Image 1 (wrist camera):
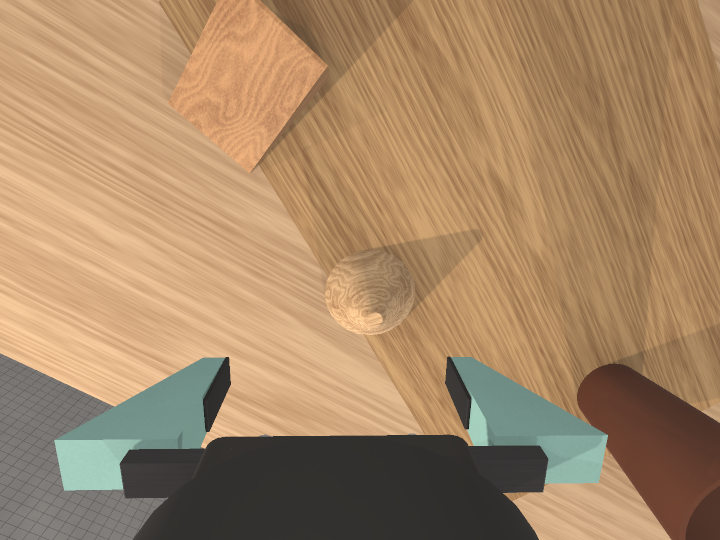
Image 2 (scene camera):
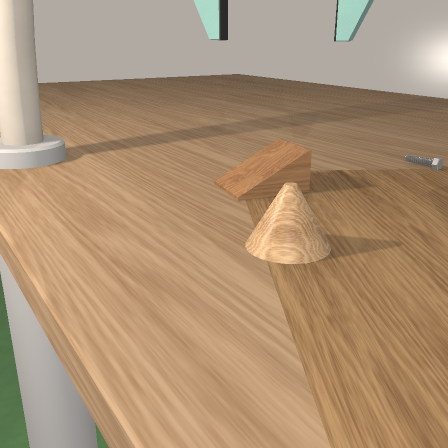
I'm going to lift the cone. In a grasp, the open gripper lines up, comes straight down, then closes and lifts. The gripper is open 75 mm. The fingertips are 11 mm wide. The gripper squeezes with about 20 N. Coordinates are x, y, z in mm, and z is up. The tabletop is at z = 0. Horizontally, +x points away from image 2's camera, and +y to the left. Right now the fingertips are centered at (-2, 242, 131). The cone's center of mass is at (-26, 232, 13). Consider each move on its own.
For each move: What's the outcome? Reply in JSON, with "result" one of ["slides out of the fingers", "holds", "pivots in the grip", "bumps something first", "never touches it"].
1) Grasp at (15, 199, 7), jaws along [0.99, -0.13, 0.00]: {"result": "bumps something first"}
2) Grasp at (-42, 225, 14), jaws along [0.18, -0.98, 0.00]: {"result": "slides out of the fingers"}
